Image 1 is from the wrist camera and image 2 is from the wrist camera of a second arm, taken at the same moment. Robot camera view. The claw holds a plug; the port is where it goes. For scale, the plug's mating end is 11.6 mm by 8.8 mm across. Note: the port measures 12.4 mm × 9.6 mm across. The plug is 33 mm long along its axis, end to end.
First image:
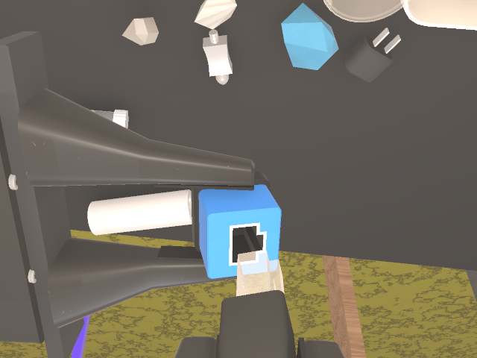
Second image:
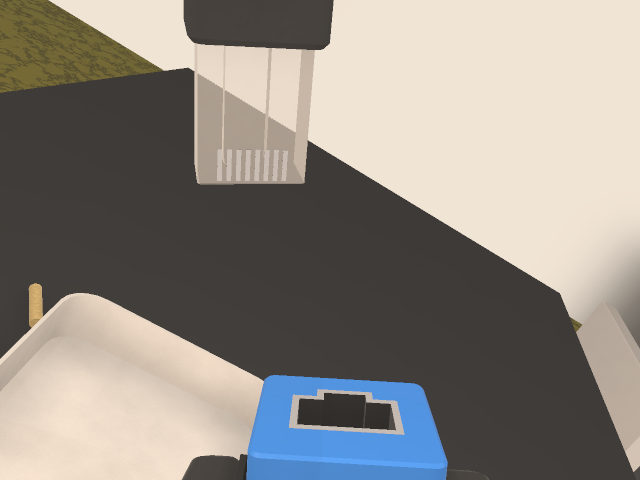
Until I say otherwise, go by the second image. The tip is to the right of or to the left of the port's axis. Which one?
Left
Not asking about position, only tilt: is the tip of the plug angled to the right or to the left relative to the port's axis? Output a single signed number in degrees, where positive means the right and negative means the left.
-2
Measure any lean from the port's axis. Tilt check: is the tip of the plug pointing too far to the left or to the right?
left
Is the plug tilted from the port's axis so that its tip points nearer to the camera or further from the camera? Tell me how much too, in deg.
14° further
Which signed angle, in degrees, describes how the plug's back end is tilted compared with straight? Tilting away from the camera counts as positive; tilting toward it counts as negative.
-14°
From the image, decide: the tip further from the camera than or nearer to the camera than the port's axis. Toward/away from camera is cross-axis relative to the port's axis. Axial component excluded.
Nearer
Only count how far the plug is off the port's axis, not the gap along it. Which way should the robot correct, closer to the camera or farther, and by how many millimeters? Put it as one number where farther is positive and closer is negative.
+4 mm
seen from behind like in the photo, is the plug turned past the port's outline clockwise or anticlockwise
anticlockwise
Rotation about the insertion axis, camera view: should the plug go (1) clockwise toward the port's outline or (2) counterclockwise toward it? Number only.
1
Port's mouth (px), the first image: [244, 244]
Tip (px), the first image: [257, 271]
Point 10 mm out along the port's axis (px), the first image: [252, 263]
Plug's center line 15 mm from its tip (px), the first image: [258, 317]
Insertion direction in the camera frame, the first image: [-0.23, -0.42, 0.88]
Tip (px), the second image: [248, 174]
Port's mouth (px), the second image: [345, 413]
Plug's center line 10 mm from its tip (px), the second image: [251, 85]
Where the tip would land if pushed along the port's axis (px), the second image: [239, 425]
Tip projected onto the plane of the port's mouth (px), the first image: [229, 207]
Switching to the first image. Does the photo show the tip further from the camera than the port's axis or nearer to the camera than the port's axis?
Nearer
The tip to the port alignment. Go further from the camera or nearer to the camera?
Further
